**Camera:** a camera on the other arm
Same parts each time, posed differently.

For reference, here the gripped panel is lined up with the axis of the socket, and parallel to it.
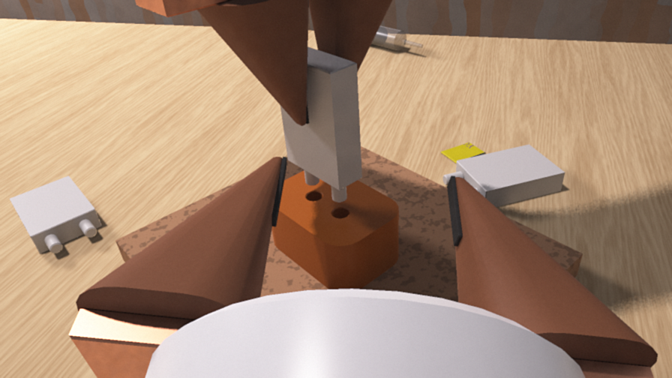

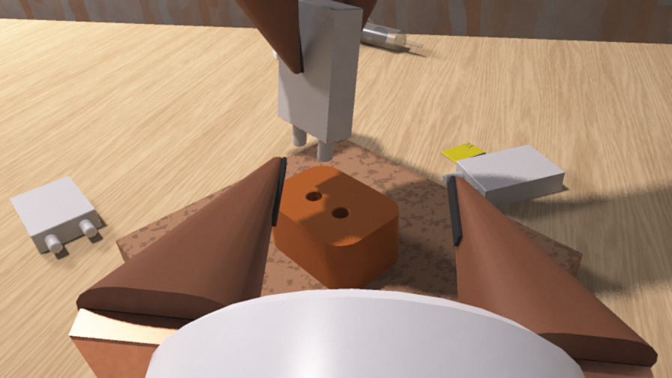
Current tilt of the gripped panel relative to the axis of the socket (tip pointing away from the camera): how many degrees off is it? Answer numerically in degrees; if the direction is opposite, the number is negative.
-6
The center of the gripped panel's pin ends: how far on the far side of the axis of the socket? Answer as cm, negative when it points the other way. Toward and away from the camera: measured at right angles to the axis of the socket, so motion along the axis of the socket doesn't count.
0.35
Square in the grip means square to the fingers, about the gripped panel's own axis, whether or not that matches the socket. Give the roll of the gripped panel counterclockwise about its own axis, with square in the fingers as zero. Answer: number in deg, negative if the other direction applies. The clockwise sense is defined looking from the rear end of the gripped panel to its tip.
8
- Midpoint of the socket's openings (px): [327, 203]
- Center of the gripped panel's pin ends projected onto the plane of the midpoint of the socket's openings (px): [316, 200]
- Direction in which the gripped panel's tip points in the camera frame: [-0.07, 0.88, 0.46]

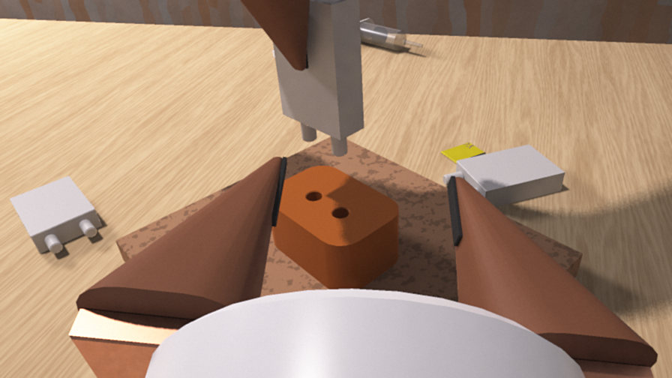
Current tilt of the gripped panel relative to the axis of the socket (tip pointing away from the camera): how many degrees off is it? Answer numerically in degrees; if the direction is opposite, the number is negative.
0
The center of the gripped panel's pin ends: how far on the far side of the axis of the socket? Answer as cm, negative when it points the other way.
-0.17
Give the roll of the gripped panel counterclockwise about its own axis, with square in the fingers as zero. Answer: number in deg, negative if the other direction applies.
-8
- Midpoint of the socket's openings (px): [327, 203]
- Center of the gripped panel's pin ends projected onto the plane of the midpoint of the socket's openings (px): [329, 206]
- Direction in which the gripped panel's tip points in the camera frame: [0.07, 0.82, 0.57]

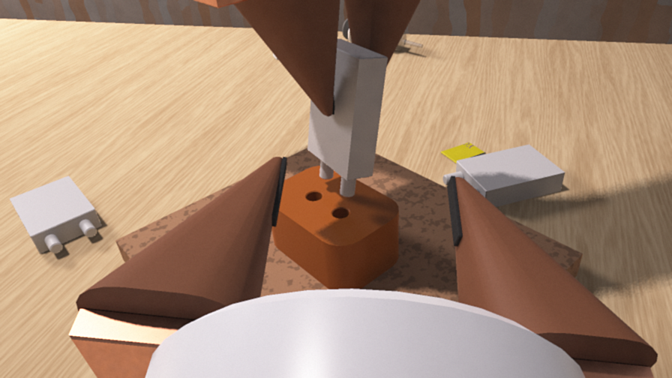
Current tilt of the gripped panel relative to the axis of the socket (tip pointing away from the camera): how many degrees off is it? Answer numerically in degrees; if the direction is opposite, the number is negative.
-7
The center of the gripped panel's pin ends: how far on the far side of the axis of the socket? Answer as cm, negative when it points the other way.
0.33
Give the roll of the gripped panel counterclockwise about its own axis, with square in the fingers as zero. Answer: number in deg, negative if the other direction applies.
-11
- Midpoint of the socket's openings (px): [327, 203]
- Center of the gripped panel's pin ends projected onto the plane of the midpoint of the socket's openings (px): [337, 198]
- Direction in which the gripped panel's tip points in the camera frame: [-0.08, 0.89, 0.45]

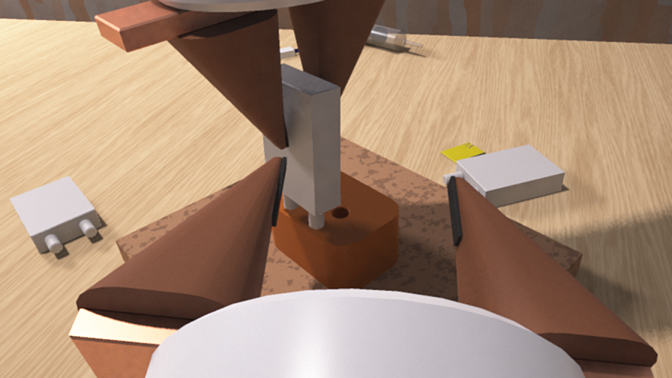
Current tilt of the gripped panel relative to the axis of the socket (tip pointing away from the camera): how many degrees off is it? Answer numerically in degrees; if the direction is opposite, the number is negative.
-3
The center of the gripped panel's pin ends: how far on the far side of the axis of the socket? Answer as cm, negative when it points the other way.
-1.09
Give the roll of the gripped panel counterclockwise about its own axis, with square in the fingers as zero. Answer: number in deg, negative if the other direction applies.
0
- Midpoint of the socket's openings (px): [327, 203]
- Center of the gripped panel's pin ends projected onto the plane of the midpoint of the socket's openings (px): [304, 222]
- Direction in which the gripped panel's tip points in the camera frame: [0.01, 0.85, 0.52]

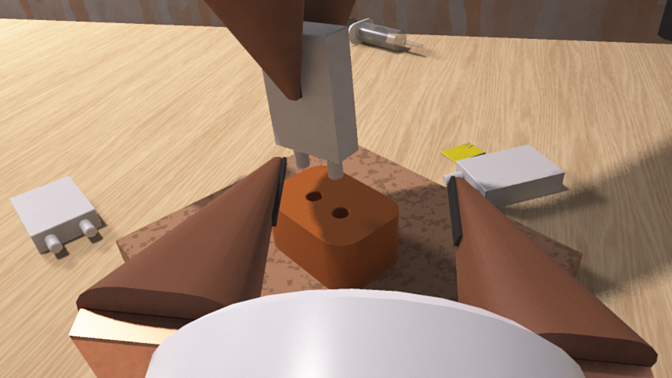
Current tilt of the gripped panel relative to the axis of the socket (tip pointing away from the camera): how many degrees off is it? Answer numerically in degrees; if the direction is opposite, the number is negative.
-2
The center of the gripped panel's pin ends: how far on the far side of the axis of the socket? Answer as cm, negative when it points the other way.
-0.16
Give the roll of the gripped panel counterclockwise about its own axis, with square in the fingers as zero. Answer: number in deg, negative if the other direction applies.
-5
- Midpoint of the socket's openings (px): [327, 203]
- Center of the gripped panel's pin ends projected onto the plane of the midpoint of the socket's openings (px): [322, 206]
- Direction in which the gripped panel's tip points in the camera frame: [0.10, 0.84, 0.54]

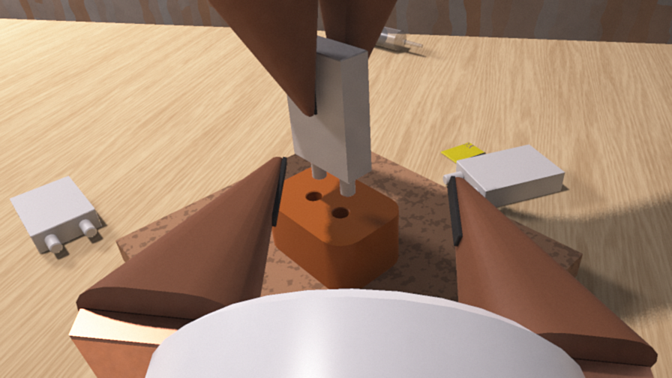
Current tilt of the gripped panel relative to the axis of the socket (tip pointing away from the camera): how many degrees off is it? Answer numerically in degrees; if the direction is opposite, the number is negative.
0
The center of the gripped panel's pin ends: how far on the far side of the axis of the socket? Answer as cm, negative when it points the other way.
-0.43
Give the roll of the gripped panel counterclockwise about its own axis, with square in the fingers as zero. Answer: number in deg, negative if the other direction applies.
0
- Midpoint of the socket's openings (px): [327, 203]
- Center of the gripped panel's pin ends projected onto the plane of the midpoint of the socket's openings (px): [335, 209]
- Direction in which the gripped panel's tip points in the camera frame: [0.07, 0.82, 0.57]

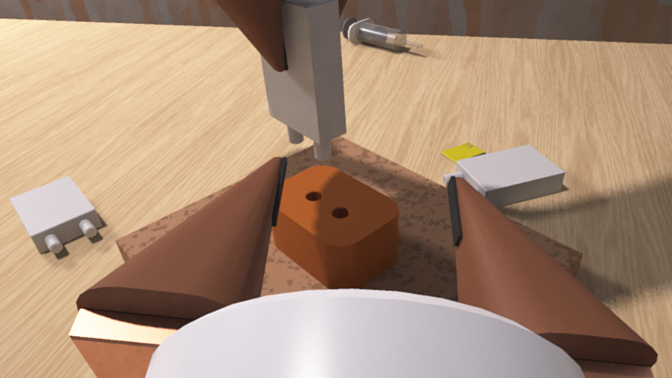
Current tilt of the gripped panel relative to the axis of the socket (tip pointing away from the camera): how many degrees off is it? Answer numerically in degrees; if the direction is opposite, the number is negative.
0
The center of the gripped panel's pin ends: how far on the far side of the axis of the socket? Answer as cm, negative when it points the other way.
-0.32
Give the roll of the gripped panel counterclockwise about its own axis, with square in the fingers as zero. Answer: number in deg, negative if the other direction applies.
0
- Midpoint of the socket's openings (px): [327, 203]
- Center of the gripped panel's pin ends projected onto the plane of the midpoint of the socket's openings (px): [316, 209]
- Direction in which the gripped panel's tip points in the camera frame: [0.07, 0.82, 0.57]
